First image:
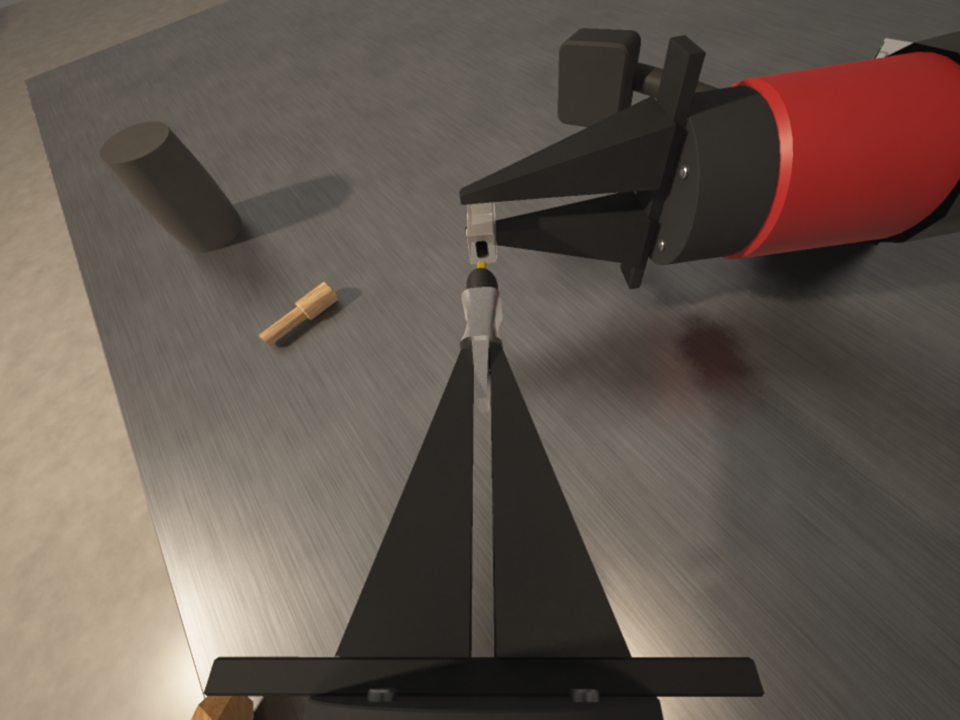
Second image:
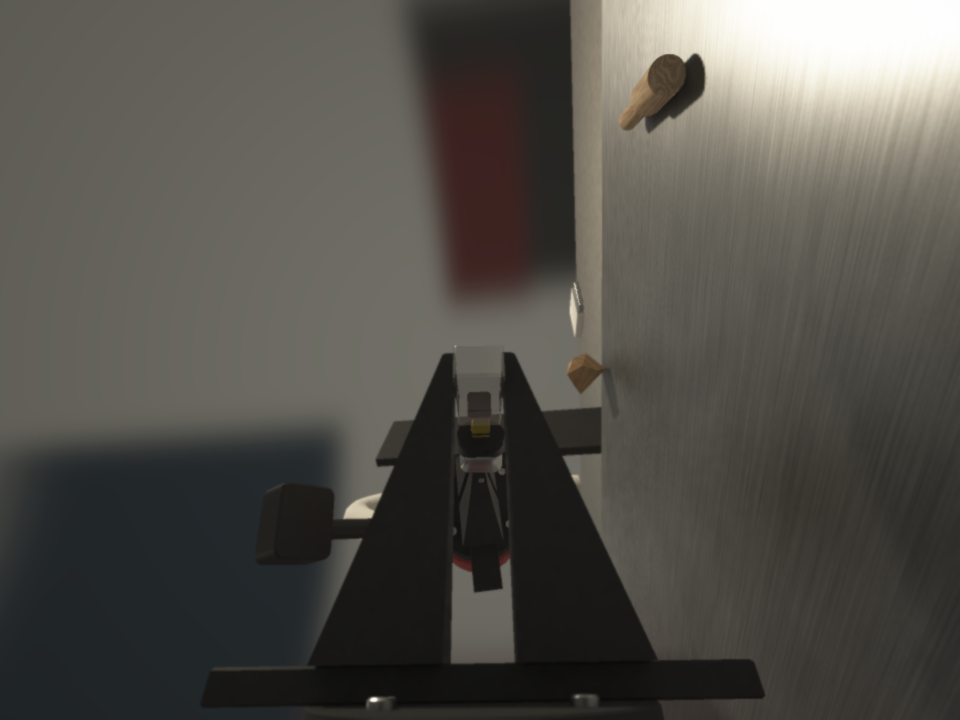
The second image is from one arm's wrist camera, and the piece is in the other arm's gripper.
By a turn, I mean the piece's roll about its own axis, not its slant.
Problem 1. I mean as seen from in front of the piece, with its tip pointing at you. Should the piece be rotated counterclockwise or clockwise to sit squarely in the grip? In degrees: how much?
6° counterclockwise
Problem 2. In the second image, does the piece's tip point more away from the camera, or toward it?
Toward
